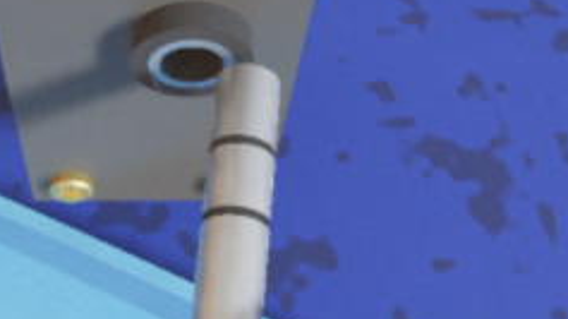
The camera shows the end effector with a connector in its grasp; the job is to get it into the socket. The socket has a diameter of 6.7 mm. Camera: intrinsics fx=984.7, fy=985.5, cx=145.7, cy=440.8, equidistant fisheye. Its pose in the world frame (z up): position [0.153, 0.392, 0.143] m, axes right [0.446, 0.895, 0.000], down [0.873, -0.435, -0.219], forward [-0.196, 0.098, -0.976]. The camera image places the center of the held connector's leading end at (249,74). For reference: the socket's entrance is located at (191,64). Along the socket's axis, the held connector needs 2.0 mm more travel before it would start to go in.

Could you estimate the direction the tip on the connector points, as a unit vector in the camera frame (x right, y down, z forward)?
[0.12, -0.97, 0.21]

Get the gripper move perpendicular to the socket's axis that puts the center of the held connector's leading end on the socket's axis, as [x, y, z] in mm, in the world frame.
[-2.5, -5.0, -1.3]

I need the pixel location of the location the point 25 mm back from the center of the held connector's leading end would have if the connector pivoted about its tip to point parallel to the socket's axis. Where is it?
(259,307)

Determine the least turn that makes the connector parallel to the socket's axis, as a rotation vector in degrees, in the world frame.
[0, 0, 7]

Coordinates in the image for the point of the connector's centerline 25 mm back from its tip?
(227,305)

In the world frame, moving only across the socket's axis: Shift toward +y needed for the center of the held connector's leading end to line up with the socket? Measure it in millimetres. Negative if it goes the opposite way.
-5.0

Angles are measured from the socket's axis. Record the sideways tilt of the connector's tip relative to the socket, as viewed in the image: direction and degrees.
Right, 7°

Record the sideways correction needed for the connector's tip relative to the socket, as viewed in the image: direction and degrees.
Left, 7°

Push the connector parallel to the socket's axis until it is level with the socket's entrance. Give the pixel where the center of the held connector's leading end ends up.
(248,58)

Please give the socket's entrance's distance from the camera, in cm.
10.2 cm

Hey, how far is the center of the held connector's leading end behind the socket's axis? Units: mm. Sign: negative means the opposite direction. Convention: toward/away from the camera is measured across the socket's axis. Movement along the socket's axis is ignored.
-0.8

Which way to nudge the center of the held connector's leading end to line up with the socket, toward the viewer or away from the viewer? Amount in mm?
Away, 0.8 mm

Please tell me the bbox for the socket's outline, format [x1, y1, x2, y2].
[159, 46, 224, 82]

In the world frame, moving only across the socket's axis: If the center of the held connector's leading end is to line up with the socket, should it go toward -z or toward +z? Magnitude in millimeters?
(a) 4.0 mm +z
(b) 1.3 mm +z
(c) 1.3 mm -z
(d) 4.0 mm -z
c
